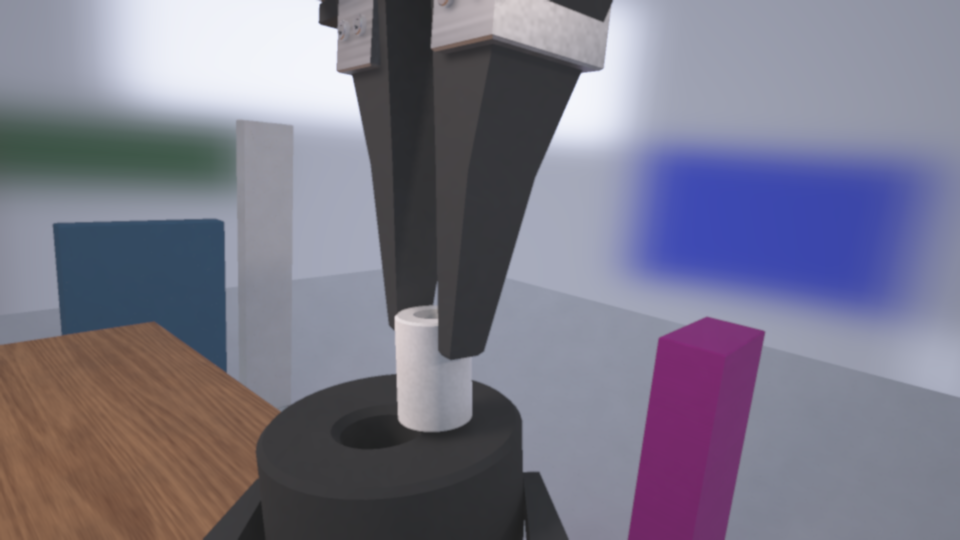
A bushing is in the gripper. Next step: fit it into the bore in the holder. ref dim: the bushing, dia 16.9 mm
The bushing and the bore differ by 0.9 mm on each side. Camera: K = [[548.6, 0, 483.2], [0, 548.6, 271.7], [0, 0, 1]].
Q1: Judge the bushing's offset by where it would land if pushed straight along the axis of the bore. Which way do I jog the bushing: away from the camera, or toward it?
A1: away

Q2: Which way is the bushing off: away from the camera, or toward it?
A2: toward

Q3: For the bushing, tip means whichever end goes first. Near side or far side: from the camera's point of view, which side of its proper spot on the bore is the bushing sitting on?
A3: Near side

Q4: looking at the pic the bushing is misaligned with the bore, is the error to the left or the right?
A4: to the right
